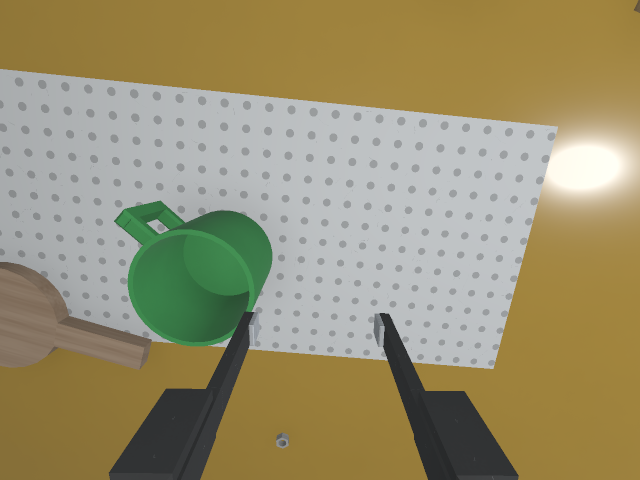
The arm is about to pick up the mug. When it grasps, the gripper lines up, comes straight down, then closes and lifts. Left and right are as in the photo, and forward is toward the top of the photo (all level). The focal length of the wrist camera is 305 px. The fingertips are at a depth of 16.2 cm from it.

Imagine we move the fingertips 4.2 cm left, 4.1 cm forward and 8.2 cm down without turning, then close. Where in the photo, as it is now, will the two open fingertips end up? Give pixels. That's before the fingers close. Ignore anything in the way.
(222, 218) and (302, 219)

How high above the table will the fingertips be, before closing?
4.5 cm

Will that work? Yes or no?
No
